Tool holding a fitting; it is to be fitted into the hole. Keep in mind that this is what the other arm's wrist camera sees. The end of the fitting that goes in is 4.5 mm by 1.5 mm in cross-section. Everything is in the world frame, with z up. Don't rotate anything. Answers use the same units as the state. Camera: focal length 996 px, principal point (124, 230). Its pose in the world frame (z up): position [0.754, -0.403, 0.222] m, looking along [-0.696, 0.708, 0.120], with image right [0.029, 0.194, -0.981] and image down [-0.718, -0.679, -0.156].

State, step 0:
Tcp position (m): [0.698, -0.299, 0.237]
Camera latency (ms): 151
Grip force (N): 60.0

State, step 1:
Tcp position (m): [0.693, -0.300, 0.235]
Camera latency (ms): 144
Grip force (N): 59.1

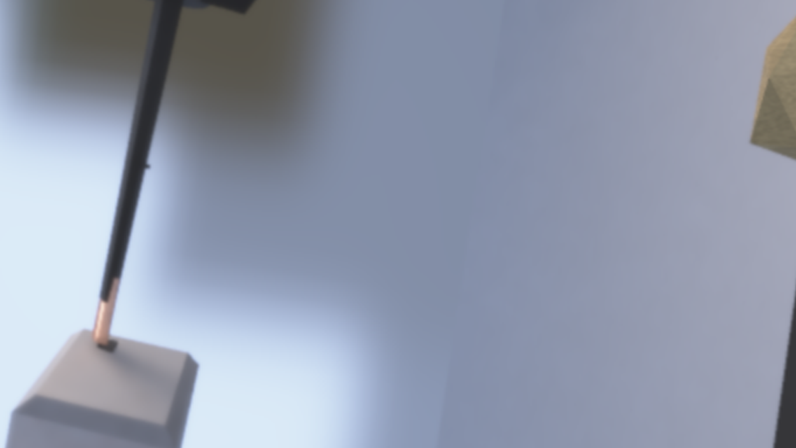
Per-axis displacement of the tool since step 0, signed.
[-0.005, -0.001, -0.002]
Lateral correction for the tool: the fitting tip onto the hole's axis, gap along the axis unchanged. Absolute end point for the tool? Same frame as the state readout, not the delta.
[0.693, -0.300, 0.234]
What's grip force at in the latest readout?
59.1 N
